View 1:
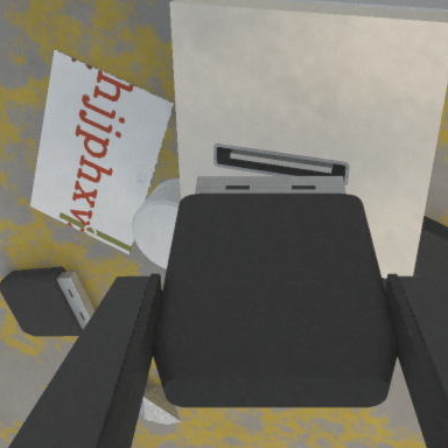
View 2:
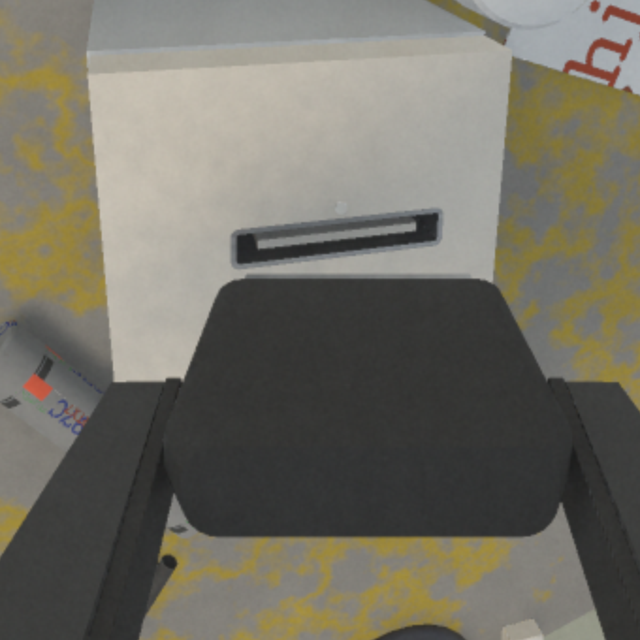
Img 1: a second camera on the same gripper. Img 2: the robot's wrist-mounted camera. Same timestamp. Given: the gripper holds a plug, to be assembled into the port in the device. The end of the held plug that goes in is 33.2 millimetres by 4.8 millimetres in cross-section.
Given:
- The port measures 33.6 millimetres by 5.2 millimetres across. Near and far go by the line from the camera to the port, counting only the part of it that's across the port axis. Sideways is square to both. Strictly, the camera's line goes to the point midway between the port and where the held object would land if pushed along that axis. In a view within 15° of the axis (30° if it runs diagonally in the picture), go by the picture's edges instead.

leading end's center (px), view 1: (269, 183)
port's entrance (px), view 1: (278, 164)
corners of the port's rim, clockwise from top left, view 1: (216, 146), (346, 165), (344, 183), (216, 163)
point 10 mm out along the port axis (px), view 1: (269, 185)
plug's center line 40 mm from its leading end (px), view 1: (275, 352)
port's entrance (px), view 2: (340, 237)
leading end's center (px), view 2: (357, 289)
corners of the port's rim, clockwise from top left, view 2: (235, 234), (438, 212), (436, 240), (236, 264)
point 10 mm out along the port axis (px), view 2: (357, 269)
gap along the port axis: 12.1 mm
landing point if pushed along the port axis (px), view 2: (336, 249)
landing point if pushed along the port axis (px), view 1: (281, 157)

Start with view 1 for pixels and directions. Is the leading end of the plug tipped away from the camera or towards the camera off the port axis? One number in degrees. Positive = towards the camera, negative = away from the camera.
4.4

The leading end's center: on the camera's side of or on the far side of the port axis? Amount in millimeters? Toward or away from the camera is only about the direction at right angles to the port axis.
camera's side, 2.1 mm

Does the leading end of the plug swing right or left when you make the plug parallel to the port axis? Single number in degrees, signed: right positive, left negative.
17.3

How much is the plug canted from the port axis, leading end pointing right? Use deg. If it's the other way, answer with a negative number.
-17.3

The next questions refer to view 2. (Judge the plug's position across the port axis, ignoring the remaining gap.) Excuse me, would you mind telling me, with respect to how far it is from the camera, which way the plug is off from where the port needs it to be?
Too far from the camera
